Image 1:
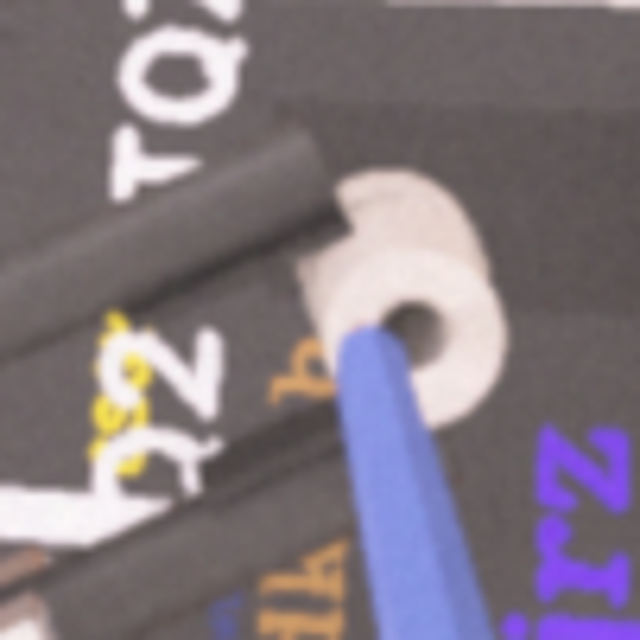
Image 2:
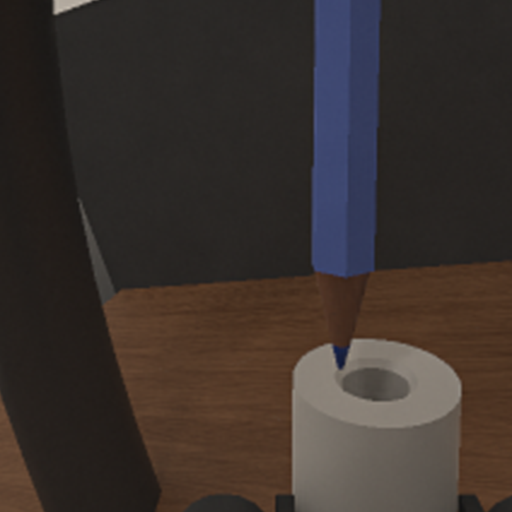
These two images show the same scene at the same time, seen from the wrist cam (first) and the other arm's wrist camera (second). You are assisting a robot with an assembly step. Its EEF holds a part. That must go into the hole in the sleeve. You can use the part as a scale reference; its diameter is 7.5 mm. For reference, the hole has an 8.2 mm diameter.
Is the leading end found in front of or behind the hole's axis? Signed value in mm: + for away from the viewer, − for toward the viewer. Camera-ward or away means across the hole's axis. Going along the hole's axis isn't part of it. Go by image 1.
-4.2

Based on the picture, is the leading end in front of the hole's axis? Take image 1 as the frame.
yes

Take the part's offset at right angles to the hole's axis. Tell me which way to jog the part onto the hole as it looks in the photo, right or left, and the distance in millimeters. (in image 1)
Right, 5.3 millimeters

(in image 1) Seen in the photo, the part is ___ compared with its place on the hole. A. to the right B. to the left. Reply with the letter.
B
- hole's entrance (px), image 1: (414, 337)
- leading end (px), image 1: (360, 325)
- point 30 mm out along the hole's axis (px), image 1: (444, 427)
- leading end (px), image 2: (340, 367)
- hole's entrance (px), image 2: (375, 378)
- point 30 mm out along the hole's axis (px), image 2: (381, 133)
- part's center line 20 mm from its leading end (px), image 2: (343, 195)
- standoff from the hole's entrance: 3.9 mm
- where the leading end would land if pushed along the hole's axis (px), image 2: (340, 400)
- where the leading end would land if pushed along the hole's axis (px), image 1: (357, 315)
